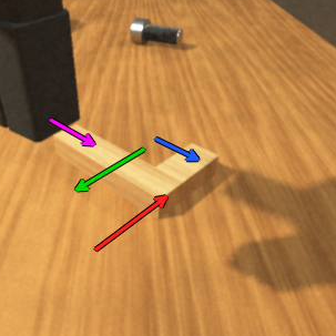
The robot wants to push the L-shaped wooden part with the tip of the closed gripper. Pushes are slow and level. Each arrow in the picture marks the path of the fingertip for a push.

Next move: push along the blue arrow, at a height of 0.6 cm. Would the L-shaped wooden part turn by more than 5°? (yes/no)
yes
